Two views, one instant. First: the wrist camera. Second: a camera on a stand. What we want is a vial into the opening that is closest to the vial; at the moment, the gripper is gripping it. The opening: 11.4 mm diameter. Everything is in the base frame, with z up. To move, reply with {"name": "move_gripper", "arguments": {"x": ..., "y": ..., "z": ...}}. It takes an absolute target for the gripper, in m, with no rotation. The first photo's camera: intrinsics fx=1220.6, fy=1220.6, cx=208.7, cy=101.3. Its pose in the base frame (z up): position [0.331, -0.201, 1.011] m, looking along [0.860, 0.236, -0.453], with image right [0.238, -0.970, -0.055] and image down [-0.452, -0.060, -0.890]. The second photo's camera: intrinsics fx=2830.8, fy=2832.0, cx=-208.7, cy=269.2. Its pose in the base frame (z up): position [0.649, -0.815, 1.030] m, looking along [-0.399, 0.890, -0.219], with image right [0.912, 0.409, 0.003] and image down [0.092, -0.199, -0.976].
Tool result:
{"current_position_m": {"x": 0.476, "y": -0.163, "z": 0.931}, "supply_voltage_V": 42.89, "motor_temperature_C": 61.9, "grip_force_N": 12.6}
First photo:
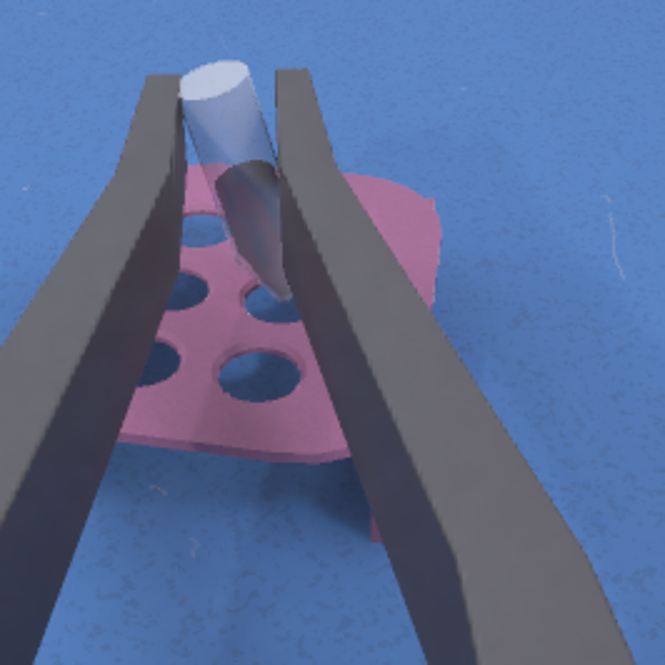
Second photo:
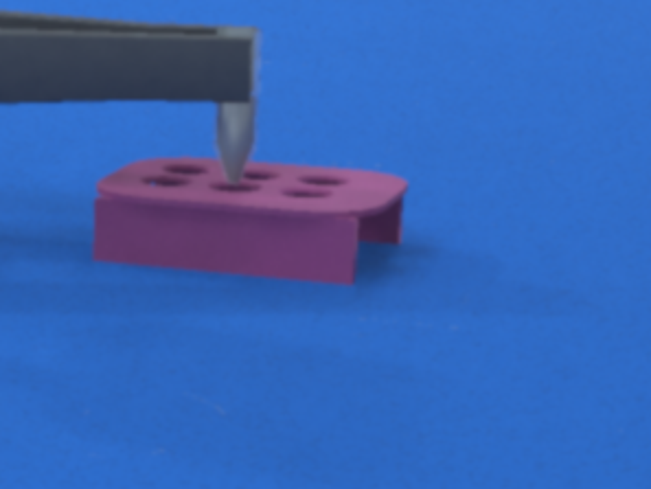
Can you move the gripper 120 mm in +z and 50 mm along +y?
{"name": "move_gripper", "arguments": {"x": 0.476, "y": -0.113, "z": 1.051}}
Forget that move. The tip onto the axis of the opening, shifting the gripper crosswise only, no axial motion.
{"name": "move_gripper", "arguments": {"x": 0.476, "y": -0.162, "z": 0.931}}
